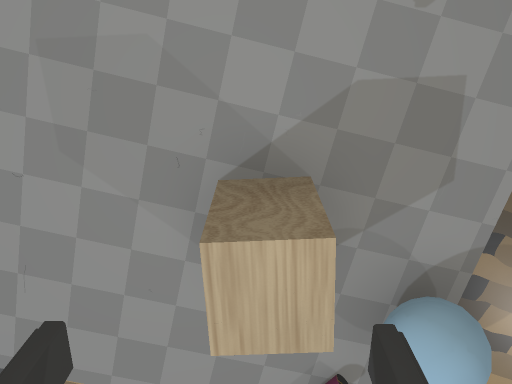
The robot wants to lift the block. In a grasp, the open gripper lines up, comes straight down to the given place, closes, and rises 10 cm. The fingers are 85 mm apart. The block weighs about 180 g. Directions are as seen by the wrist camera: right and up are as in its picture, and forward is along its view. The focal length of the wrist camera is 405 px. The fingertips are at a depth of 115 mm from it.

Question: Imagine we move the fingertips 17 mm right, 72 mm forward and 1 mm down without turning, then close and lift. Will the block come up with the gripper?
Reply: Yes.

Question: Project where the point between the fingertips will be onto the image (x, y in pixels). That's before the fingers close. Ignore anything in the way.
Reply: (270, 289)
